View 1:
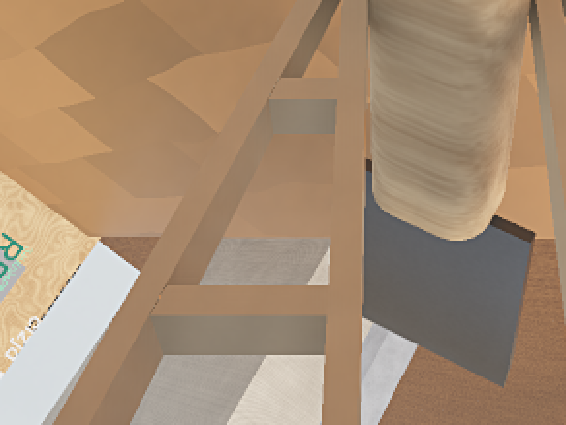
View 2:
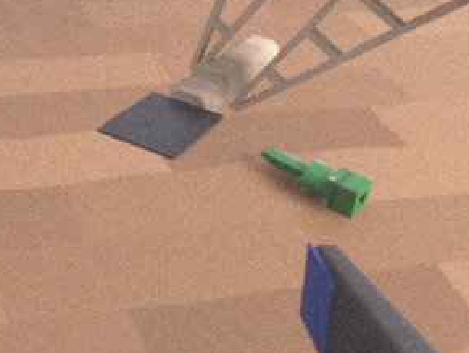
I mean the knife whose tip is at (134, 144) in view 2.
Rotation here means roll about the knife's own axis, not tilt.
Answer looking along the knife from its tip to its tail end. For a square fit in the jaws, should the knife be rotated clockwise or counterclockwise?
clockwise
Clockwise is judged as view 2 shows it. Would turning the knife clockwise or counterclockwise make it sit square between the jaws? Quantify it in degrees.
clockwise, 28 deg
